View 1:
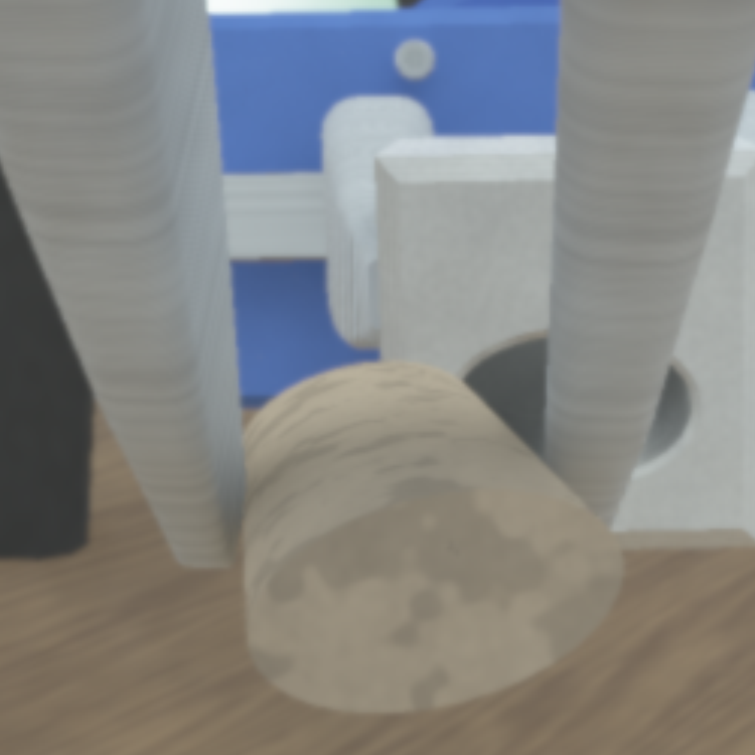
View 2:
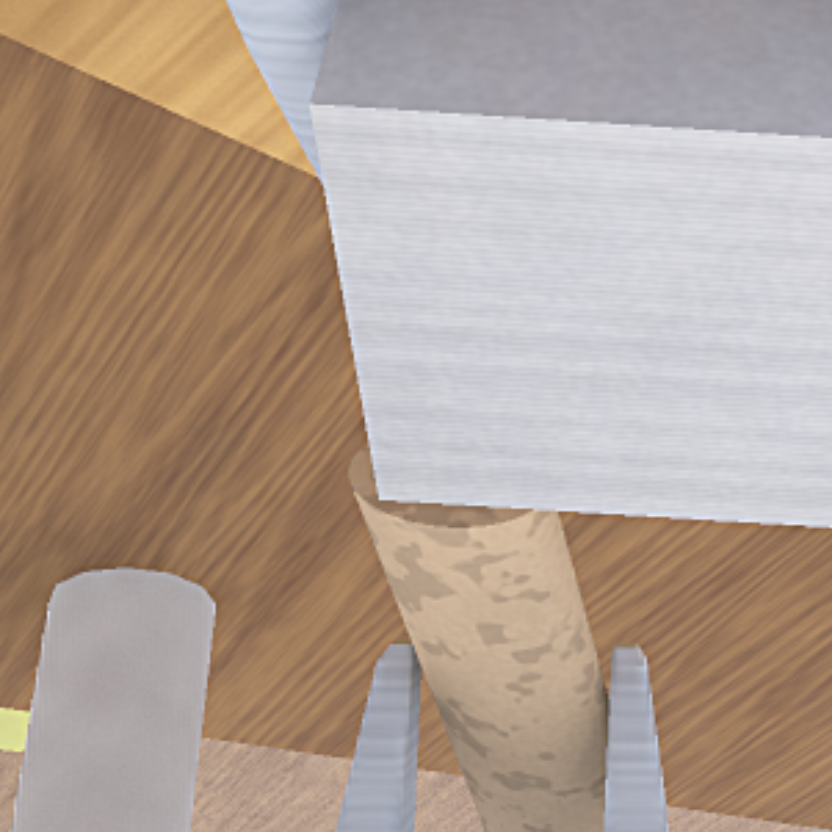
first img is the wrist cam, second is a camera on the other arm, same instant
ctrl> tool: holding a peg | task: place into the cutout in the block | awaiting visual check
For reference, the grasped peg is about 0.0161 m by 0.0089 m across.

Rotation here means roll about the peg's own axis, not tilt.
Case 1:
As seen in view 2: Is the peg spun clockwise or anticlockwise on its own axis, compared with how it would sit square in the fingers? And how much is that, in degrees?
15° clockwise
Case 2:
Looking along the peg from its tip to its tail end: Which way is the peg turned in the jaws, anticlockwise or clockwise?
clockwise
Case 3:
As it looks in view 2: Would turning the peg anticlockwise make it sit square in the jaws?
yes
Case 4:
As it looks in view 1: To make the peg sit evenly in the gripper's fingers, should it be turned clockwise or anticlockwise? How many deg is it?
15° clockwise
